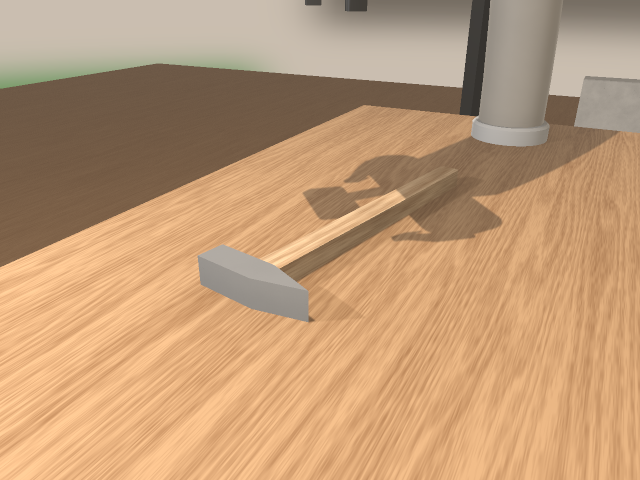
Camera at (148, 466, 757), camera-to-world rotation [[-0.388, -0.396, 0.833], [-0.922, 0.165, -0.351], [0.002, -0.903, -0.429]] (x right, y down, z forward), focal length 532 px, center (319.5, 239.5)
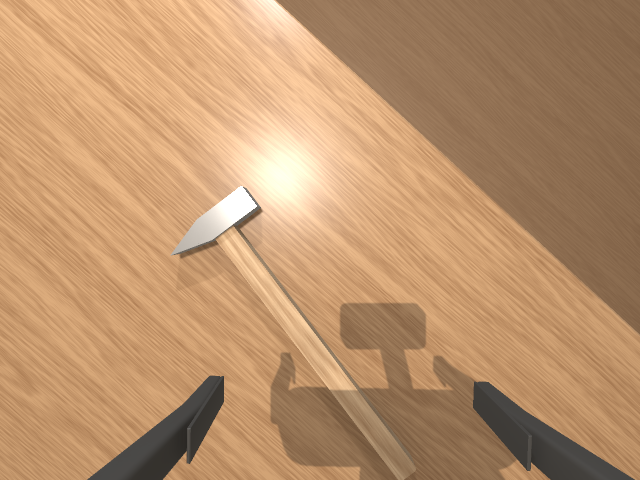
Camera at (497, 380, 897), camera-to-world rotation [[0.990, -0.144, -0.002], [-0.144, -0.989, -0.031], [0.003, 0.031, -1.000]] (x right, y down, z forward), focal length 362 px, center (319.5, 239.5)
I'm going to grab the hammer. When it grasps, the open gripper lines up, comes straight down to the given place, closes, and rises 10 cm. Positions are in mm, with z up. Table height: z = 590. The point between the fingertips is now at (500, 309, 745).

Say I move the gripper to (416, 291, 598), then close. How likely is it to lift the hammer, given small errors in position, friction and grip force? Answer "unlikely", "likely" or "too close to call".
unlikely
